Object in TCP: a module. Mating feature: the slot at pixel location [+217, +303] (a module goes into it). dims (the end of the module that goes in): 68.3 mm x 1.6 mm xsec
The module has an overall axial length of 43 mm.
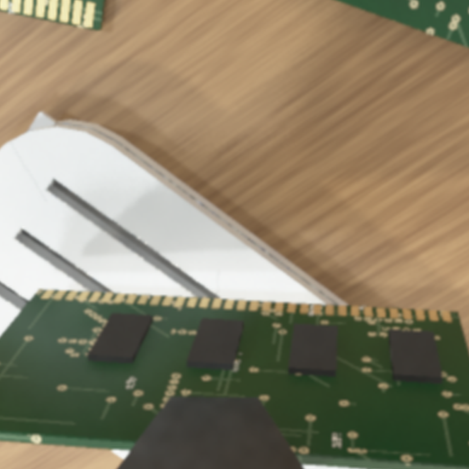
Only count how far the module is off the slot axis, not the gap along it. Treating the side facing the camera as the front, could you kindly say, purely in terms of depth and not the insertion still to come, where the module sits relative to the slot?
In front of it
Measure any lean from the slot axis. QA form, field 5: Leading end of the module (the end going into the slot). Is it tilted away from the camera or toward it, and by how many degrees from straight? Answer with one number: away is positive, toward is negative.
-6°
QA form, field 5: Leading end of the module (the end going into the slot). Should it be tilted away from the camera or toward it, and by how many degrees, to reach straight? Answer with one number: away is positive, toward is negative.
6°
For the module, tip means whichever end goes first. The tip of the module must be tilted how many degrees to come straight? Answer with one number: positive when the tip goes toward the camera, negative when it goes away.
-6°
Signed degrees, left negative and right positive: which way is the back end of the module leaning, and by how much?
-4°
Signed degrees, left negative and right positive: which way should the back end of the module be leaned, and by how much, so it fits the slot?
+4°
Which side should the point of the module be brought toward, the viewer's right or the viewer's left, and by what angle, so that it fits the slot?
The viewer's left, 4°
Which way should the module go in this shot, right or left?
It should go left.
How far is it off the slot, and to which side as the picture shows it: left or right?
4.2 mm to the right
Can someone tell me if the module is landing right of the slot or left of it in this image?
It's landing right of it.
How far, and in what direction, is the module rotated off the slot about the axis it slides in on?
36 degrees counterclockwise
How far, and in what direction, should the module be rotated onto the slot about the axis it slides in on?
36 degrees clockwise
